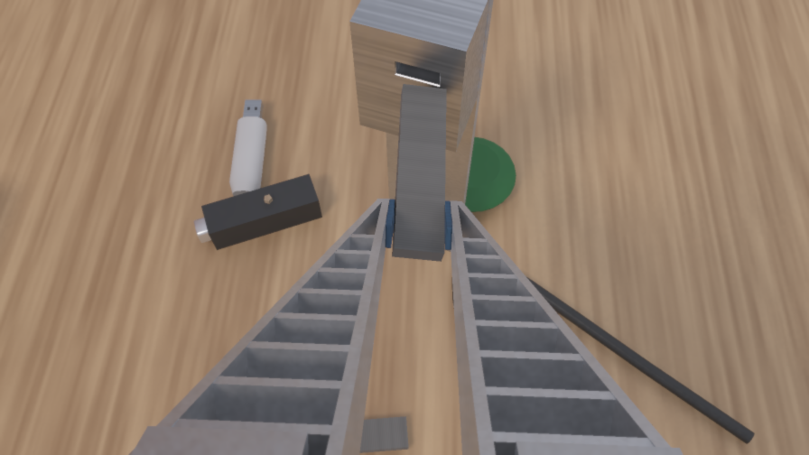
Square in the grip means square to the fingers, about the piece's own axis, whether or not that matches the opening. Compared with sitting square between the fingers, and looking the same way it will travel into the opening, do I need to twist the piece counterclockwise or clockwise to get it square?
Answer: counterclockwise
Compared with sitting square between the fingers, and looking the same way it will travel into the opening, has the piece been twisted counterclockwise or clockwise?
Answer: clockwise
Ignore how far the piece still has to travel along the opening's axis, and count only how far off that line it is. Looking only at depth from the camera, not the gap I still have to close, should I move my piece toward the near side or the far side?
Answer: Toward the near side.
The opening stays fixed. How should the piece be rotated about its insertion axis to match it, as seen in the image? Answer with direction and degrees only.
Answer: counterclockwise 8 degrees
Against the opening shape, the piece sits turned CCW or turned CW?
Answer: CW
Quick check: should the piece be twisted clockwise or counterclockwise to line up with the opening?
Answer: counterclockwise
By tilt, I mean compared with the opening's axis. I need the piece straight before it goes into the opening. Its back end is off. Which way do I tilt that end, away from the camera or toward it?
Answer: Away from the camera.
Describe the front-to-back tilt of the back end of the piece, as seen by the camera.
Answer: Leaning toward the camera
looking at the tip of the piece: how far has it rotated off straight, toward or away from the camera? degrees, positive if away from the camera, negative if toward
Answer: +6°
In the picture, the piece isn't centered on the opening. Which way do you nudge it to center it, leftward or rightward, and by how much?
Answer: Leftward, 3 mm
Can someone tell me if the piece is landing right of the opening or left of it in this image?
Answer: It's landing right of it.
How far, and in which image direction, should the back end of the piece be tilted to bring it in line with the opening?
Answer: 16° to the left
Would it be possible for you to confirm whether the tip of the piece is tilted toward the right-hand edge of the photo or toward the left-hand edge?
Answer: It is tilted toward the left-hand edge.
